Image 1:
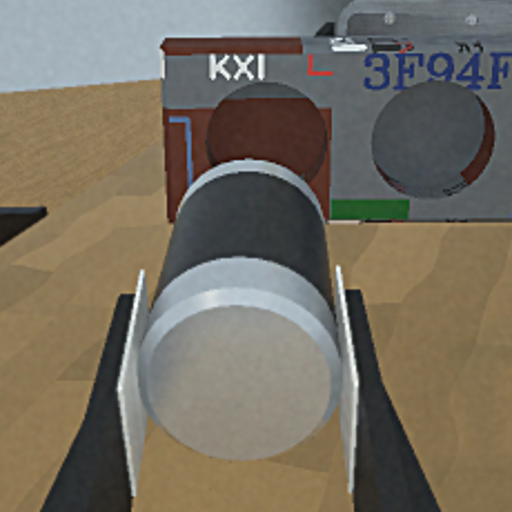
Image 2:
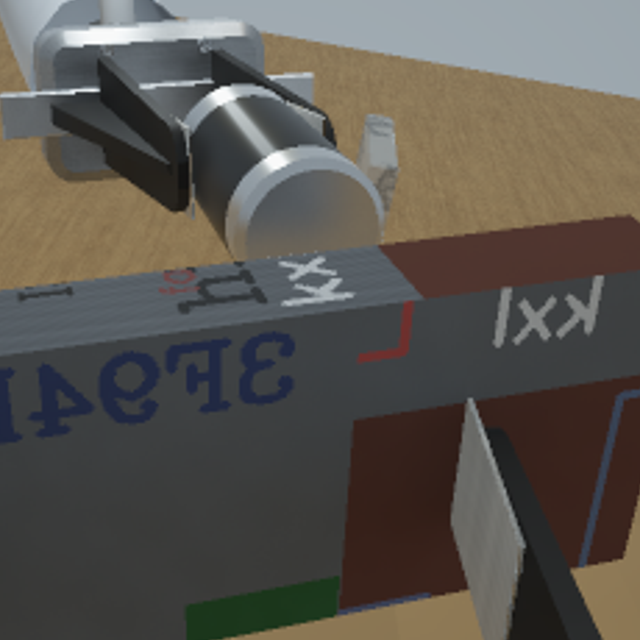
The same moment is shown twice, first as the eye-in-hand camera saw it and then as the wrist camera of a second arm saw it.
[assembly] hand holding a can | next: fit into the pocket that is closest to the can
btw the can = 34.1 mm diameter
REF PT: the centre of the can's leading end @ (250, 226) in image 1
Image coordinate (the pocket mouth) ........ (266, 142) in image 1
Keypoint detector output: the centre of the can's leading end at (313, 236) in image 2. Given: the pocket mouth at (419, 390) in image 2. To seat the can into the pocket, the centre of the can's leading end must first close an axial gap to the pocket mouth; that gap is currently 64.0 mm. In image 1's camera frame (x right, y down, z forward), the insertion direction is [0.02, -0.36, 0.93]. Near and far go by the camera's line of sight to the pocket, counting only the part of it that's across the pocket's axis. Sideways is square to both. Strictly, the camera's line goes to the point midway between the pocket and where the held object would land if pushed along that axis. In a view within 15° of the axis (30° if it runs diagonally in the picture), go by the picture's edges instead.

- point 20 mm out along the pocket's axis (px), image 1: (266, 161)
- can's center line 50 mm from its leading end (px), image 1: (241, 339)
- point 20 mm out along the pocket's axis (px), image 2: (373, 330)
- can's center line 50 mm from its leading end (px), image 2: (251, 163)
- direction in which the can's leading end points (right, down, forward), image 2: [0.24, 0.45, -0.86]
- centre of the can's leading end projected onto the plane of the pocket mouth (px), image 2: (440, 397)
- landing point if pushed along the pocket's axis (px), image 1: (253, 149)

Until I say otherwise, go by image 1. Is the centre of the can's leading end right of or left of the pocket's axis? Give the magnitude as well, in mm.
left, 3.9 mm

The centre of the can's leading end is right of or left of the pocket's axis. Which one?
left

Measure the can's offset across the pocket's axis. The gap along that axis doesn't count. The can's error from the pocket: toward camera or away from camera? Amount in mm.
Away from camera, 2.2 mm.

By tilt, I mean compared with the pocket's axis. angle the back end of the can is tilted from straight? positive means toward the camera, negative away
-3°
